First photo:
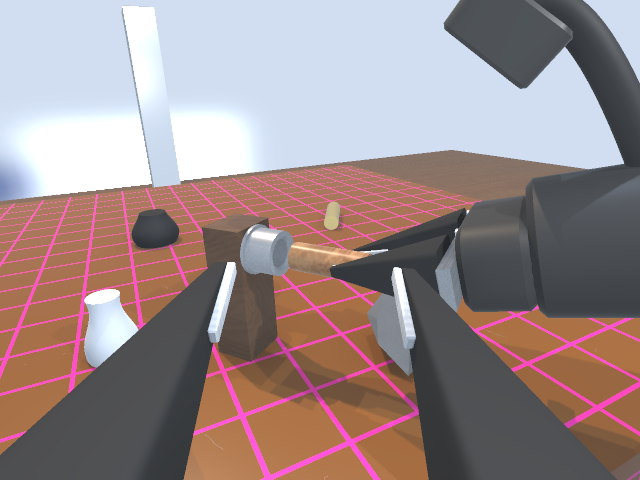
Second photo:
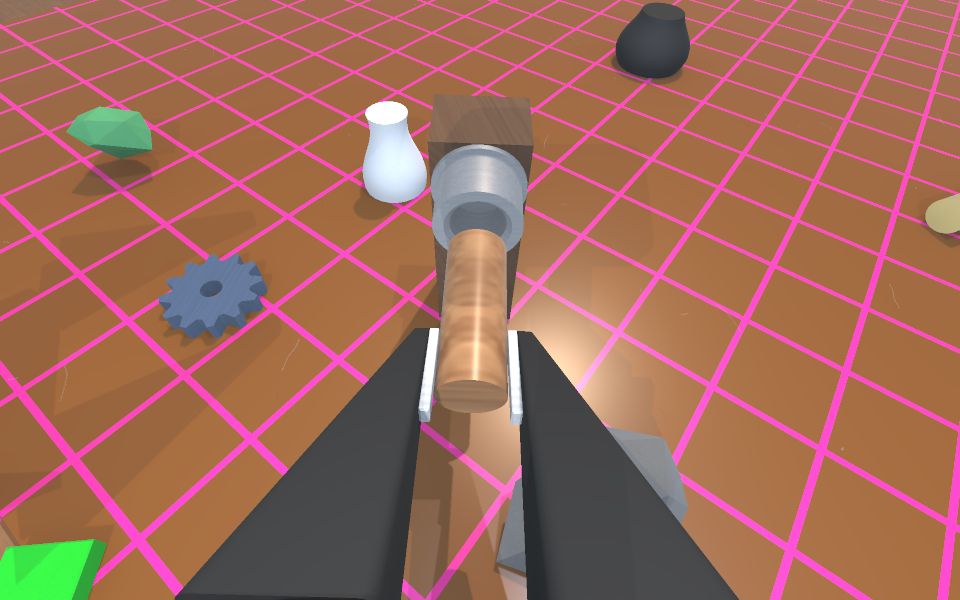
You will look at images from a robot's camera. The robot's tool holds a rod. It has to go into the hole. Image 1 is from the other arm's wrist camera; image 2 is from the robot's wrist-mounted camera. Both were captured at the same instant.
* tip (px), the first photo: [295, 255]
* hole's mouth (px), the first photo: [282, 253]
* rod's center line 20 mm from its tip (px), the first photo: [323, 260]
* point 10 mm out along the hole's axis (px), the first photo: [295, 255]
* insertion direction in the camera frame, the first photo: [-0.89, -0.13, 0.44]
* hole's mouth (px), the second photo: [477, 227]
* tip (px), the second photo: [477, 250]
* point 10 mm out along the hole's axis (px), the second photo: [477, 250]
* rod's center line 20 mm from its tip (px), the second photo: [474, 301]
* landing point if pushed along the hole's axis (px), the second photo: [477, 228]
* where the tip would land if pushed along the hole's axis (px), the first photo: [282, 253]
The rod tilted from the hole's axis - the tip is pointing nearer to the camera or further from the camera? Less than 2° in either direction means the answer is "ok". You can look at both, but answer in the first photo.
ok
